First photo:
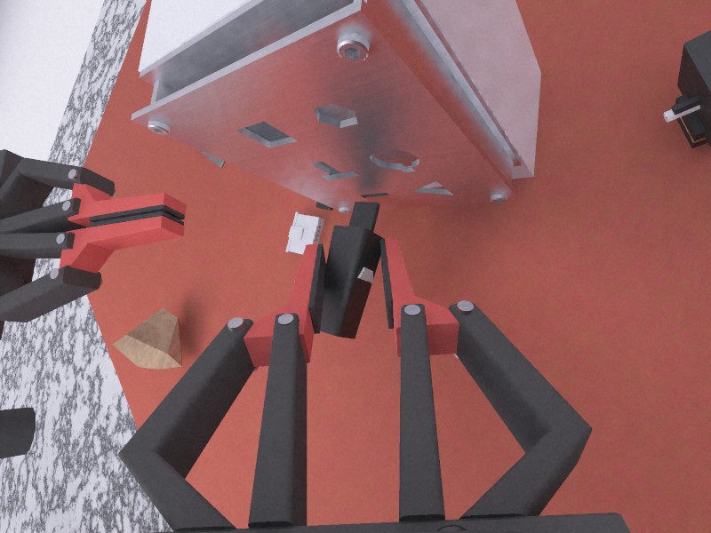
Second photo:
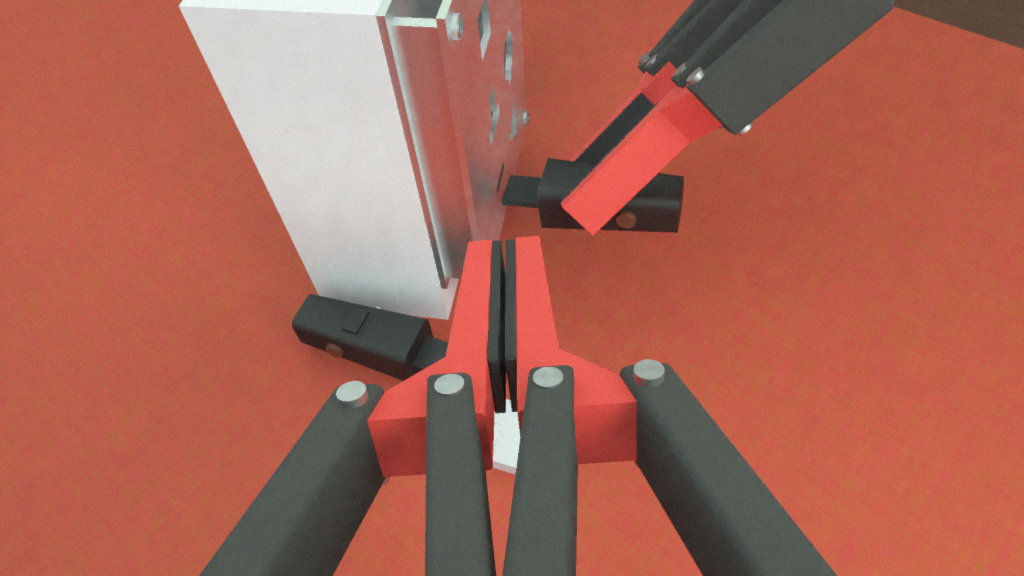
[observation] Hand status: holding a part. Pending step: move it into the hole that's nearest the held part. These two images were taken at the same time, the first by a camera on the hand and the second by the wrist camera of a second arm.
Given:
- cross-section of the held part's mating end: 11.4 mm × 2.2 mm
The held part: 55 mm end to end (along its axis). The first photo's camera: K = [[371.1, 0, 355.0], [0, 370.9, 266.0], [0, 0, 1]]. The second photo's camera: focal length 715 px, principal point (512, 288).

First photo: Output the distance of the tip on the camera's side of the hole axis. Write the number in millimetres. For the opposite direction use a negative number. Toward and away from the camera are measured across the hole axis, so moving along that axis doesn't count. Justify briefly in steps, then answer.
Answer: The first photo: tip at (367, 202), hole at (374, 195)
The second photo: tip at (506, 189), hole at (500, 178)
Let g be the gap along the axis, d the offset away from the first photo's camera, and s the offset to the right in the first photo
s ≈ -2.6 mm
In the first photo it looks 3.3 mm out along the axis: 0.96 g + 0.29 d = 3.3
In the second photo it looks 3.4 mm across the axis (down is positive): 0.99 d - 0.17 s = 3.4
Solving: g = 2.5 mm, d = 3.0 mm
Answer: -3.0

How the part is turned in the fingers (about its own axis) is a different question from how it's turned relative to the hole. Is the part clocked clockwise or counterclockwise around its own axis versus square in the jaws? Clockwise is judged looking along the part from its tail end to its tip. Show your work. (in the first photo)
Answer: Across its tip, its midline runs from (357, 202) to (378, 203)
Square in the fingers, that would run from (354, 200) to (380, 205)
So it's rolled about 31° counterclockwise
Answer: Counterclockwise

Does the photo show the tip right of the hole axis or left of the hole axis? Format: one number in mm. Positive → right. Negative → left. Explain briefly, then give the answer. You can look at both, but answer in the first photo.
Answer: Tip at (367, 202), hole at (374, 195)
Gap along the axis ≈ 2.5 mm
Pushed straight in, it lands at (368, 196)
Its miss has a component of 6.5 px left
Scale that way ≈ 2.46 px/mm
Offset = 6.5 / 2.46 = 2.6 mm
Answer: -2.6
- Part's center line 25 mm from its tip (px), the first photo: (352, 261)
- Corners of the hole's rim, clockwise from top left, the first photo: (361, 195), (385, 193), (389, 195), (364, 197)
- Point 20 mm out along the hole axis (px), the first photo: (369, 244)
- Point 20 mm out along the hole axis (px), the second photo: (562, 183)
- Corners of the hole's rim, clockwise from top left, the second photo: (503, 162), (503, 168), (497, 194), (496, 188)
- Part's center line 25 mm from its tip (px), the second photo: (583, 196)
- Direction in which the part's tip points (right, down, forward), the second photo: [-0.96, -0.12, 0.27]
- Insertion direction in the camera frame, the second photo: [-0.98, -0.10, 0.15]
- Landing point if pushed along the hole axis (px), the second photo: (498, 189)

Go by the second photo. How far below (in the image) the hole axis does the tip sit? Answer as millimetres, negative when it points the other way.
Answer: 3.5

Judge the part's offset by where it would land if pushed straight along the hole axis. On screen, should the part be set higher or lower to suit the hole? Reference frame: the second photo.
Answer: higher
